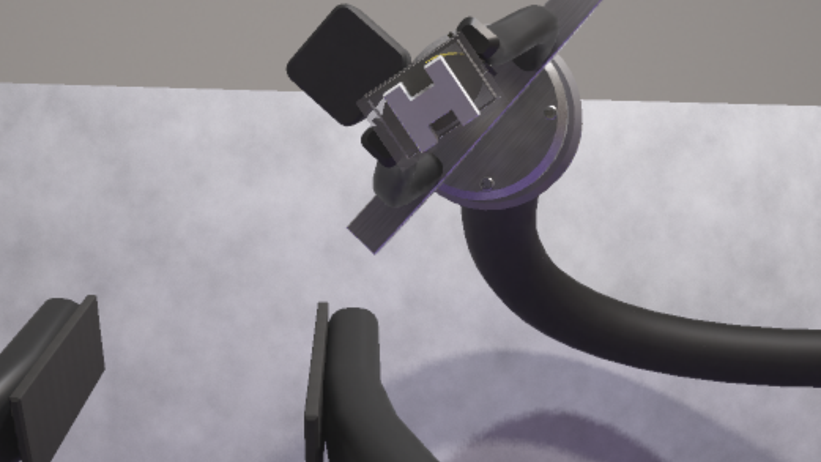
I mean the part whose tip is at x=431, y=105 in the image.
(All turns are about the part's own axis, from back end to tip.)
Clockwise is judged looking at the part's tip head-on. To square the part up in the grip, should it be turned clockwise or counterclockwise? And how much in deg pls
15 degrees counterclockwise
